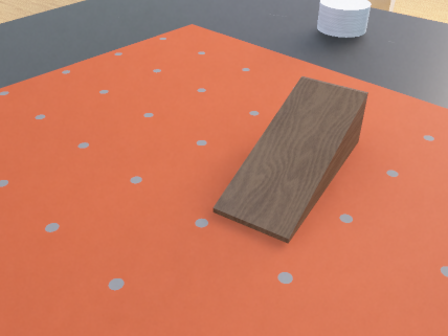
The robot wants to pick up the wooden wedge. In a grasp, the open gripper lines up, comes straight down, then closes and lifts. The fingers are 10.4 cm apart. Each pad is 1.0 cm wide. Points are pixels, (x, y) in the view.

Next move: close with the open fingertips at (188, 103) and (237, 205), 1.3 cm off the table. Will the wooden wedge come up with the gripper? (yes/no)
no
